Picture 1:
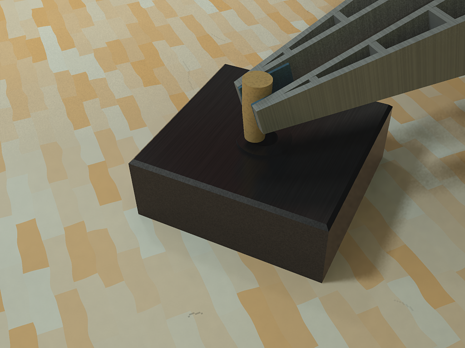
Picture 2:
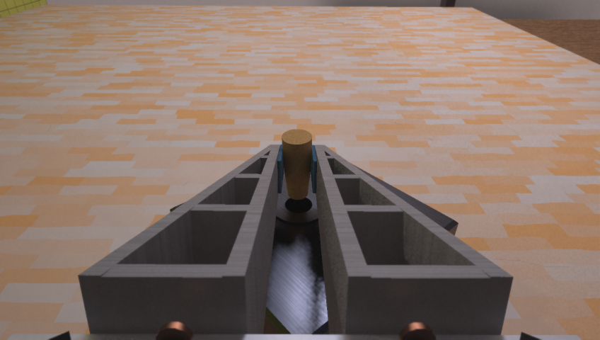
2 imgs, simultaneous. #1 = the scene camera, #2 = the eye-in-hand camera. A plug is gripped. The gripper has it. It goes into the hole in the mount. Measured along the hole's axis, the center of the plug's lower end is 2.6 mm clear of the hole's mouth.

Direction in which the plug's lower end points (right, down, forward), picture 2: [0.01, 0.82, 0.57]

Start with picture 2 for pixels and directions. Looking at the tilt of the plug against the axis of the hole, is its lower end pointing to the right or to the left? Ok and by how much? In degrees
Right, 1 degree
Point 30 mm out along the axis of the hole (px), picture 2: (299, 148)
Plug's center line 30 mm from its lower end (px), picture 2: (296, 138)
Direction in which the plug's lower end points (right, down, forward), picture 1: [-0.01, 0.74, 0.68]
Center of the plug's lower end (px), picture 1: (254, 136)
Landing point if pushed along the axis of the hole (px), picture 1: (254, 140)
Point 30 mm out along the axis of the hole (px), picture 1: (265, 82)
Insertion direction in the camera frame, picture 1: [0.02, 0.74, 0.67]
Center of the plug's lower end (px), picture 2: (297, 193)

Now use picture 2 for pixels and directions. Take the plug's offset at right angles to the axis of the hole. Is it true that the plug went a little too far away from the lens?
Yes

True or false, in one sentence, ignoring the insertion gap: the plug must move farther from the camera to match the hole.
False, it must not move farther from the camera.

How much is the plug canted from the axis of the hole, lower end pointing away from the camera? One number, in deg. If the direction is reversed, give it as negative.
2
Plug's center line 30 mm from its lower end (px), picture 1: (257, 80)
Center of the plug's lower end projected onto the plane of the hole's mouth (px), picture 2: (297, 197)
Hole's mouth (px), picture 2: (298, 204)
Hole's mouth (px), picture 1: (264, 137)
